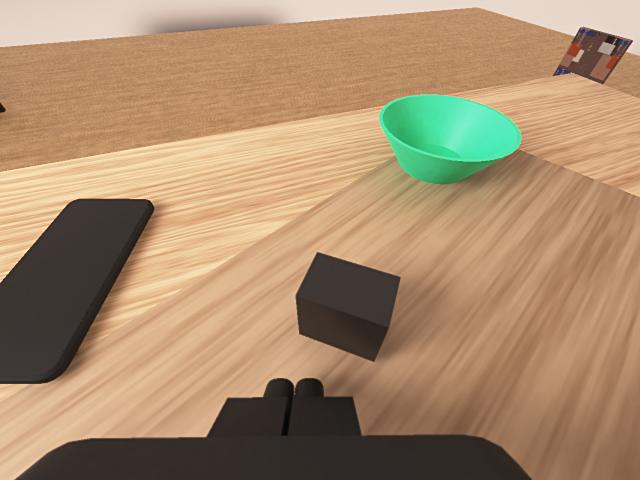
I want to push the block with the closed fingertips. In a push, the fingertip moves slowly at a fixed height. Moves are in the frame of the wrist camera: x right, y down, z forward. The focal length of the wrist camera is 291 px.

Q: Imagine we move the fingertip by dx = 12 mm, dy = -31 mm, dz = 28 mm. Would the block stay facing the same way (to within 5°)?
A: No.
